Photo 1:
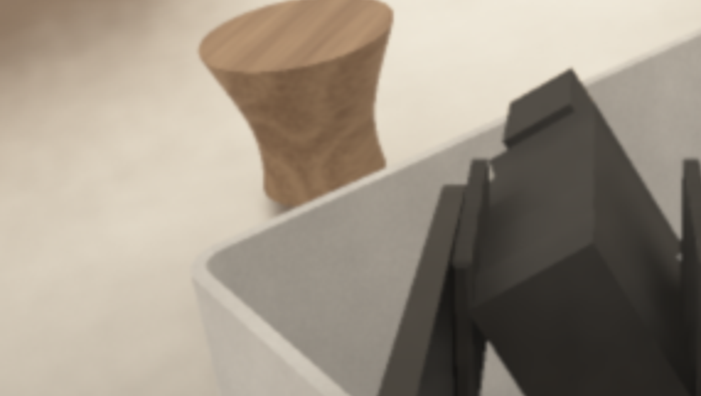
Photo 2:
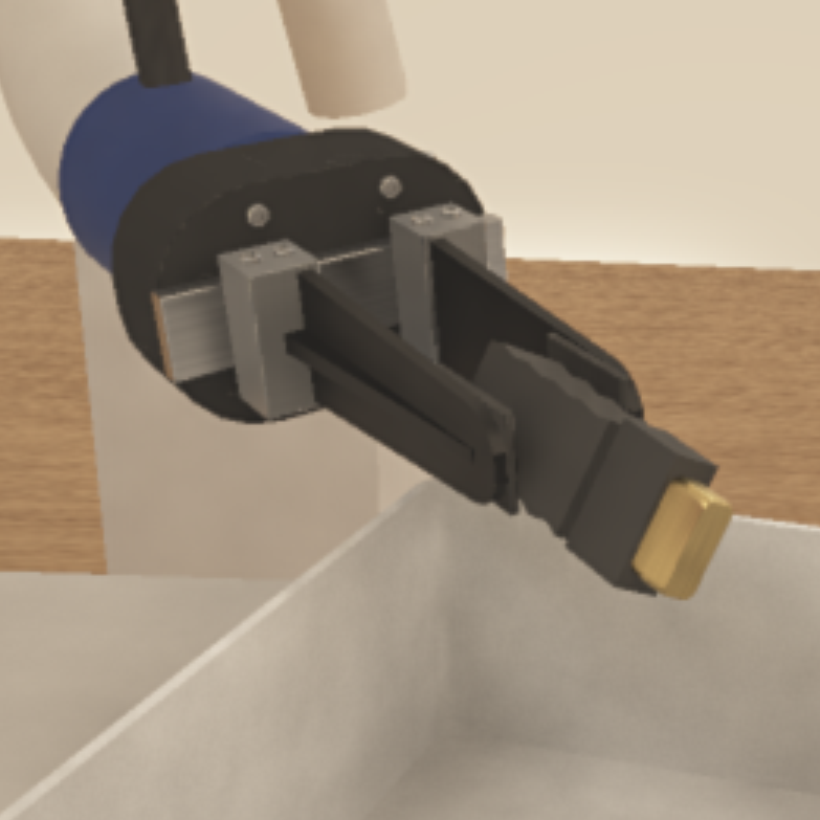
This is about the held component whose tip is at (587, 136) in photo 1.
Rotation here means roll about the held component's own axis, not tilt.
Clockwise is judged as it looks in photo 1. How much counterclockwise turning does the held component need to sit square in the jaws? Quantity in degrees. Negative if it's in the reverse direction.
-31
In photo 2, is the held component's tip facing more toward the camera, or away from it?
Toward
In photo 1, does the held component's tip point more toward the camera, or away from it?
Away
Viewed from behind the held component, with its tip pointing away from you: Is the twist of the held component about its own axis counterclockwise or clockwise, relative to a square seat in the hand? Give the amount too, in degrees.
Counterclockwise, 31 deg
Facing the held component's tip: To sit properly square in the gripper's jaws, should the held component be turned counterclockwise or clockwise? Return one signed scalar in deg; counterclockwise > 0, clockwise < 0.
+31
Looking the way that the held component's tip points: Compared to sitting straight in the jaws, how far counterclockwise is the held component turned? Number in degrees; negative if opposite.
+31
